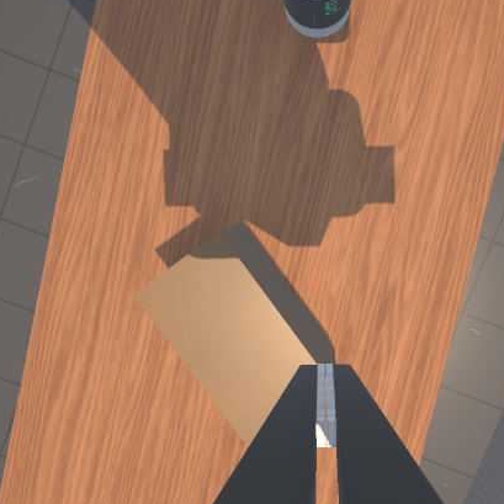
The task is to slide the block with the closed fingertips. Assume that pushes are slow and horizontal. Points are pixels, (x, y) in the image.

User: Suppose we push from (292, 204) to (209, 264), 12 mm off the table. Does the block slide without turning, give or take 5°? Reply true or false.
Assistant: false
